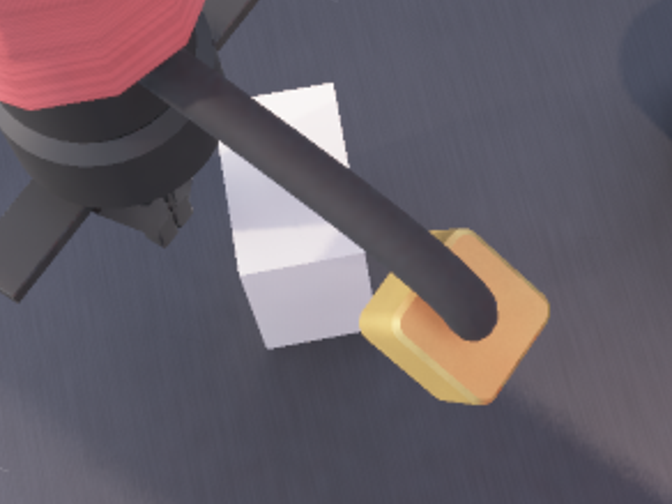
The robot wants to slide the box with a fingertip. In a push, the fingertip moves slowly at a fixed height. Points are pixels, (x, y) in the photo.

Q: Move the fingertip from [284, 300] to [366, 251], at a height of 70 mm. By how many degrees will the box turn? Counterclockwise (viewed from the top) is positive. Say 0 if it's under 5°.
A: 17
